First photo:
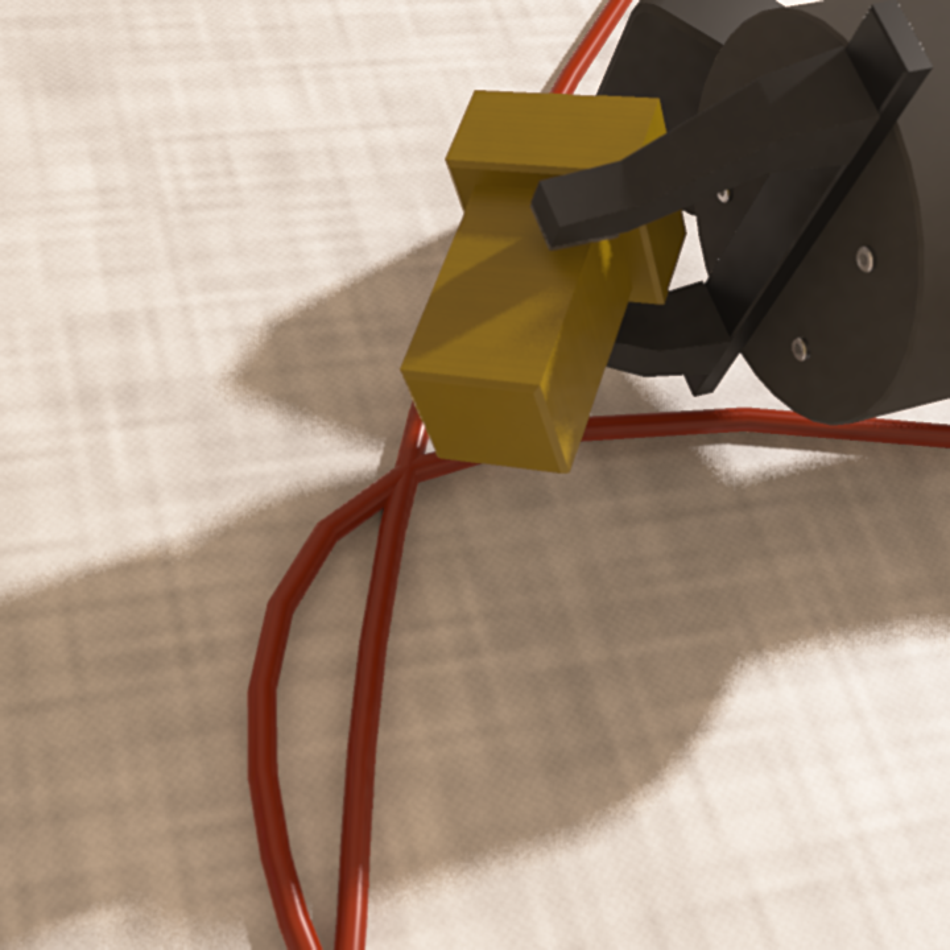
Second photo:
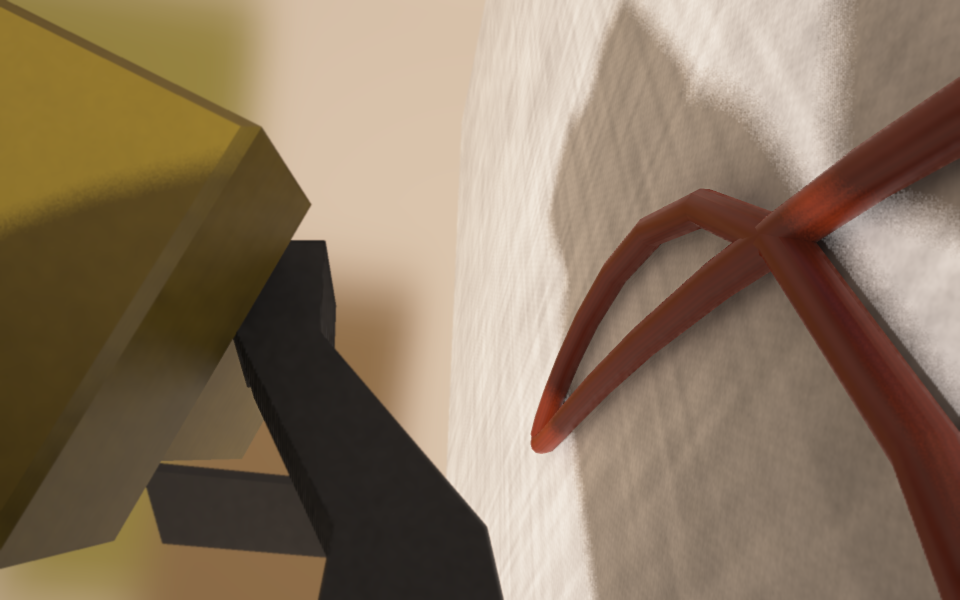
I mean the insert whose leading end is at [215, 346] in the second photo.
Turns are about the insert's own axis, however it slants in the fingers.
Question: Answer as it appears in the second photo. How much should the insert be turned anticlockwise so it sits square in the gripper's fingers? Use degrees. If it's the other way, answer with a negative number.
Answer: 27.1
